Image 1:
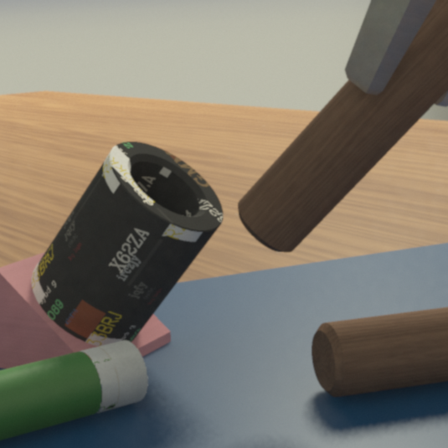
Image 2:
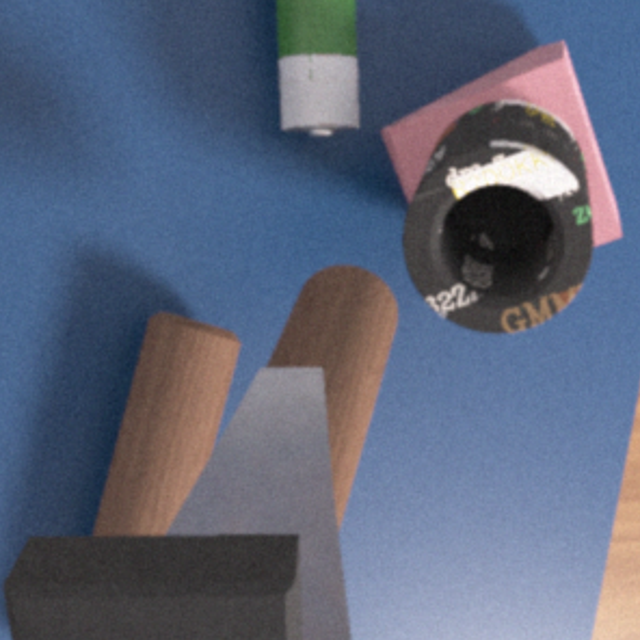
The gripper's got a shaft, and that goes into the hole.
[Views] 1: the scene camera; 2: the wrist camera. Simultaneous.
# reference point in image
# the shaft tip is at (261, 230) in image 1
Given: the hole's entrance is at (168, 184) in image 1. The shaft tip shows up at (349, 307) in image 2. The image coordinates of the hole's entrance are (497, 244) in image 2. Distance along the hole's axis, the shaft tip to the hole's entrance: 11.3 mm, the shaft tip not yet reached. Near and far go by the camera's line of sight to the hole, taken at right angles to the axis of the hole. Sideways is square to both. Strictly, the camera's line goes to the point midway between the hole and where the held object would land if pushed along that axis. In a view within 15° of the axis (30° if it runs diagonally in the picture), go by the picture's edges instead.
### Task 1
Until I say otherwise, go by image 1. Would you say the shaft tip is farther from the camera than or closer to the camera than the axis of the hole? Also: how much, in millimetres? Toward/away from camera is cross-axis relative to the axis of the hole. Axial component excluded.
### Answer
10.1 mm closer
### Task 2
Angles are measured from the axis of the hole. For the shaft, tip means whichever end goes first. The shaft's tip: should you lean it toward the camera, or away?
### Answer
away
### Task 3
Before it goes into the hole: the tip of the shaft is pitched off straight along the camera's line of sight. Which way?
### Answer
Toward the lens
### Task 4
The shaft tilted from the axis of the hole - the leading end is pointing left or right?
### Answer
Left
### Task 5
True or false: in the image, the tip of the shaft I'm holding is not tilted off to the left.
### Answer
False
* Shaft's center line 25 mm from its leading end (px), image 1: (318, 169)
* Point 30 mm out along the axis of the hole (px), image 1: (220, 109)
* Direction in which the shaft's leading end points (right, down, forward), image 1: [-0.59, 0.68, 0.43]
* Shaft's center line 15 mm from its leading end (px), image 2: (336, 341)
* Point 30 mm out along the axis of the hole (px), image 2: (490, 290)
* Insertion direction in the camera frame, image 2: [0.12, -0.48, 0.87]
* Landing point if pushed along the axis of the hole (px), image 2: (357, 290)
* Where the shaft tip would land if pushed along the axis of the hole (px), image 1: (240, 257)
